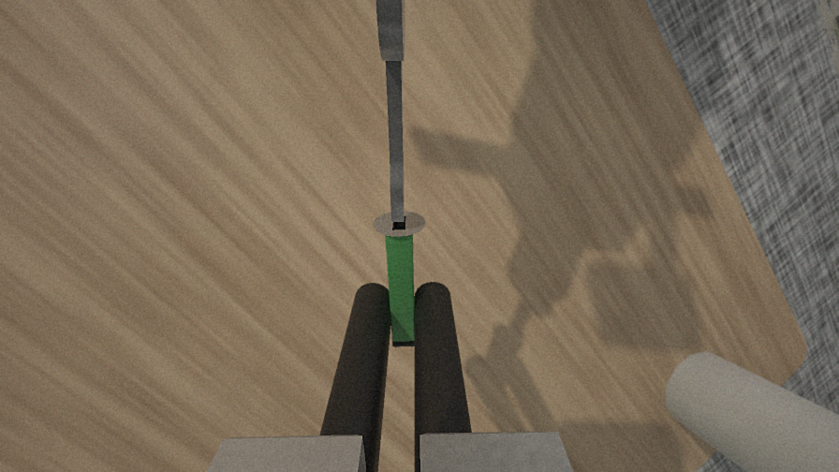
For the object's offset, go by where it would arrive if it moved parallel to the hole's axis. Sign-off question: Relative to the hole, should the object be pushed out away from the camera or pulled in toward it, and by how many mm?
Out away from the camera, 3 mm
